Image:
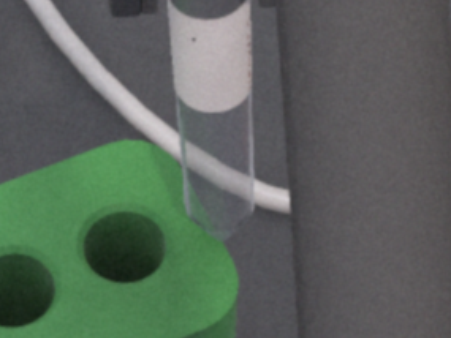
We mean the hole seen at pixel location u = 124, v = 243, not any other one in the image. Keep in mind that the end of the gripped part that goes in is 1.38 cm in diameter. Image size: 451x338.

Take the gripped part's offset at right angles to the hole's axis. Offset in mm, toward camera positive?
-2.1 mm
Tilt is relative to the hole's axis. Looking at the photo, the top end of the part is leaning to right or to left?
left
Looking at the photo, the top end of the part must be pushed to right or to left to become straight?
right
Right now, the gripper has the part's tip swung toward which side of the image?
Right
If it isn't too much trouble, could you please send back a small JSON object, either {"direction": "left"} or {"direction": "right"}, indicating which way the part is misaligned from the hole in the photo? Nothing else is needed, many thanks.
{"direction": "right"}
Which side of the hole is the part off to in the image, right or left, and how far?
Right, 19.7 mm
